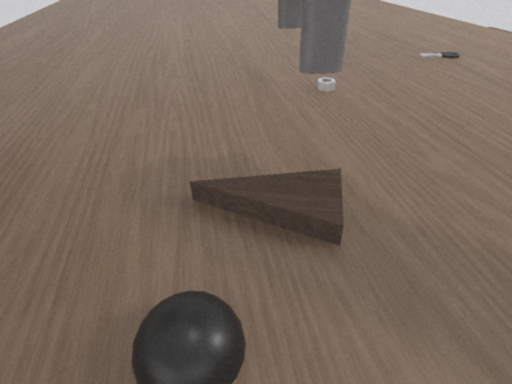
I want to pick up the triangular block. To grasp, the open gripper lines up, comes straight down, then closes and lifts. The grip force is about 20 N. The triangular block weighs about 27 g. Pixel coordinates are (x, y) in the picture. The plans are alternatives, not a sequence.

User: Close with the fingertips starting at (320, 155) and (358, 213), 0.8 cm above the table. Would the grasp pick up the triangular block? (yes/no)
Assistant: no

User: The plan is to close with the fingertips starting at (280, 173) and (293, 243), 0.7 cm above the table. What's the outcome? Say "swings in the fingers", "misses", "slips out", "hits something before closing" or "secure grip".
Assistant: secure grip

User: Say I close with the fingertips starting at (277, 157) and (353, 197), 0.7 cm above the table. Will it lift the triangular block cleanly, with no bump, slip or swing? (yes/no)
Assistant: no

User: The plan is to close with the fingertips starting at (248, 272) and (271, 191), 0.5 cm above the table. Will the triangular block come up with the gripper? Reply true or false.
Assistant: false

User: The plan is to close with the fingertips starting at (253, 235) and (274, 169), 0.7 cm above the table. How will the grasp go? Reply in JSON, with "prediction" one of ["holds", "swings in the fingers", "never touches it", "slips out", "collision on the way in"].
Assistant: {"prediction": "holds"}

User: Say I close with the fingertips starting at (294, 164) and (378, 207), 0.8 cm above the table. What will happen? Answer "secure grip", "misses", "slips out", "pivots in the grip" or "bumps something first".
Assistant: slips out

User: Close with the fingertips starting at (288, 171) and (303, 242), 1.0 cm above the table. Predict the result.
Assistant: It's held firmly, and lifts cleanly.

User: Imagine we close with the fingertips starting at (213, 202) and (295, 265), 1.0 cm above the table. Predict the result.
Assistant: A finger hits the triangular block on the way in.

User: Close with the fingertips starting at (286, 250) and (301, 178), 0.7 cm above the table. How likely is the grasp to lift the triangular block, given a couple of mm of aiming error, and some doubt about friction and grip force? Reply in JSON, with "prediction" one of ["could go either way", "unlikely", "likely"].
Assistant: {"prediction": "likely"}

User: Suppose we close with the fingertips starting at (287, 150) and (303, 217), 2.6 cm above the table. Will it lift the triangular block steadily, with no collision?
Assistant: No.
